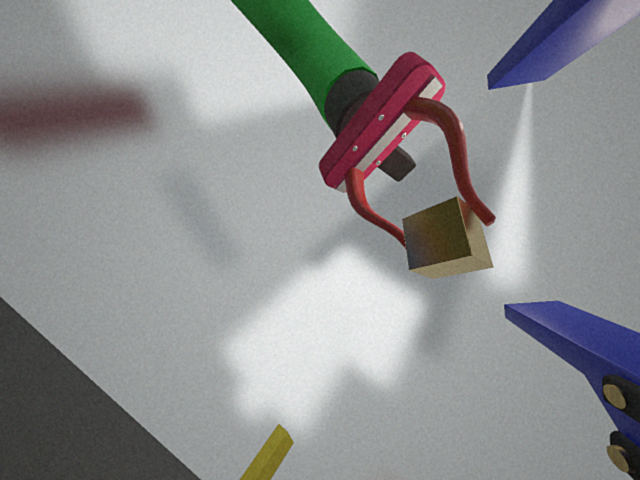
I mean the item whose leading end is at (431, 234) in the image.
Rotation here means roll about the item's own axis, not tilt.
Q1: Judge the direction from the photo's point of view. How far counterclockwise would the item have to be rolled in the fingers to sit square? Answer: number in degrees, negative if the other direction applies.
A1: 18
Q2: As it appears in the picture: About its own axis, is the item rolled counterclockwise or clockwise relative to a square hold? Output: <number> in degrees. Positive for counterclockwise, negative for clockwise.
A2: -18
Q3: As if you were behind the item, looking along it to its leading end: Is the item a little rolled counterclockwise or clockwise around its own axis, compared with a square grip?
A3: counterclockwise
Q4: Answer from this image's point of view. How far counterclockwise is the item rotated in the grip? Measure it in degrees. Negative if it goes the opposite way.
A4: -18
